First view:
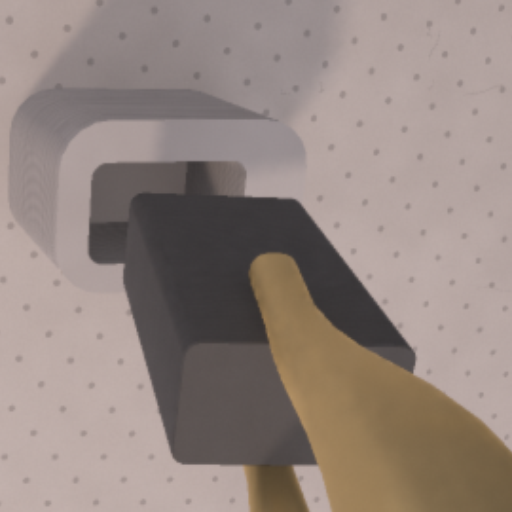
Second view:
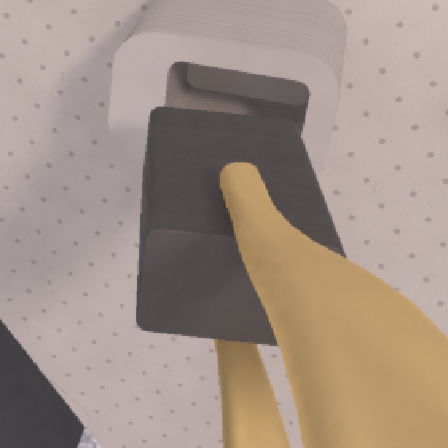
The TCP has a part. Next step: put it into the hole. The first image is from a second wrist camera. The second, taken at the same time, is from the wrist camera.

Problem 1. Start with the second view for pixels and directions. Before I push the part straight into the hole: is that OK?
No. Tilt the part's rear end 10° left and 8° to the far side, pivoting on its tip. Then guide it straight in.
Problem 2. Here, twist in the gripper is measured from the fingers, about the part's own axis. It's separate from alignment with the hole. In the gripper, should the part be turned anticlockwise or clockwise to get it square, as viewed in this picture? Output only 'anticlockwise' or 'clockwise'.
anticlockwise
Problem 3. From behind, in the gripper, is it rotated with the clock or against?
with
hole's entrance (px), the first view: (168, 212)
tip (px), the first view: (211, 244)
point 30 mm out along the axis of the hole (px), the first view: (221, 249)
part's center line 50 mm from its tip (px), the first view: (270, 361)
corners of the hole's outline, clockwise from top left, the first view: (92, 163), (247, 160), (238, 258), (87, 265)
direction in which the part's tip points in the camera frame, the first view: [-0.08, -0.41, 0.91]
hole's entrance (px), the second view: (233, 111)
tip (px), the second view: (218, 153)
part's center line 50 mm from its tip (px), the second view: (232, 253)
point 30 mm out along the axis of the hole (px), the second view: (215, 163)
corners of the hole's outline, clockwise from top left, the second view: (169, 59), (312, 83), (296, 162), (161, 136)
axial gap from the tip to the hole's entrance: 25.3 mm
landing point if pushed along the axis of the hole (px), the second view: (233, 110)
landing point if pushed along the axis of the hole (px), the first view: (167, 213)
